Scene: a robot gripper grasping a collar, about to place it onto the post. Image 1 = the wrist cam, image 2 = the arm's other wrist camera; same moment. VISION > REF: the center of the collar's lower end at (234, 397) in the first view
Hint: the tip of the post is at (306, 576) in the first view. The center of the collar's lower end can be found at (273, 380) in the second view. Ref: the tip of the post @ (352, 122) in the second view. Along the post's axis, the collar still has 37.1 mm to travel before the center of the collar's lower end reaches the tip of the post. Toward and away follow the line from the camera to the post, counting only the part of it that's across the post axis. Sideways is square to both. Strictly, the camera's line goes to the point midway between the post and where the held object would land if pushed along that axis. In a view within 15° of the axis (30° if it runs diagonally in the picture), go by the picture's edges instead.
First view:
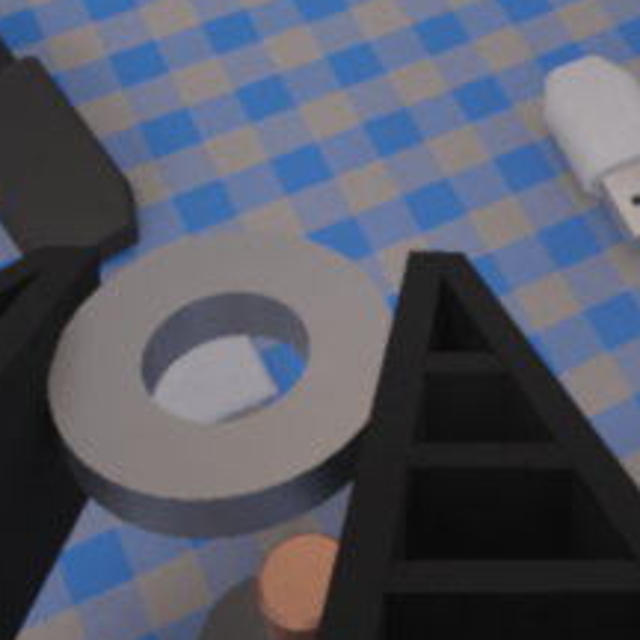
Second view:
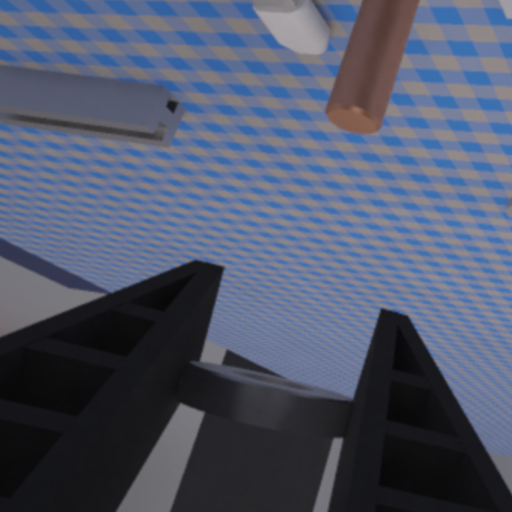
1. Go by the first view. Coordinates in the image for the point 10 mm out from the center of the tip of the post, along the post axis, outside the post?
(293, 528)
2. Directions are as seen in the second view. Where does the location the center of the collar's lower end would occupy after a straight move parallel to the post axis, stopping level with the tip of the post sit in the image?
(358, 115)
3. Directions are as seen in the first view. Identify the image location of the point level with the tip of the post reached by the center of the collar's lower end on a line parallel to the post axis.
(293, 609)
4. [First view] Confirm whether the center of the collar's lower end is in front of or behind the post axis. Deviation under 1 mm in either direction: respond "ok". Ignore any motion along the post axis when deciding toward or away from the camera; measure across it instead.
in front
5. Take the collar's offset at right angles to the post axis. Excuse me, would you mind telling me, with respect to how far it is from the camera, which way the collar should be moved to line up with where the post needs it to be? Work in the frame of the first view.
Farther from the camera
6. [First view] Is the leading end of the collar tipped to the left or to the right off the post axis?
left
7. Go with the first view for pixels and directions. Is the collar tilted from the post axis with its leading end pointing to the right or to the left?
left
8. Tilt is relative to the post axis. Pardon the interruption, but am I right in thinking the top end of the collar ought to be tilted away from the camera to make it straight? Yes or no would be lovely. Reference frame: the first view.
No
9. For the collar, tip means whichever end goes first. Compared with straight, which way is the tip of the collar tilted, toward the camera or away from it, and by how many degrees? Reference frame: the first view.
Toward the camera, 10°
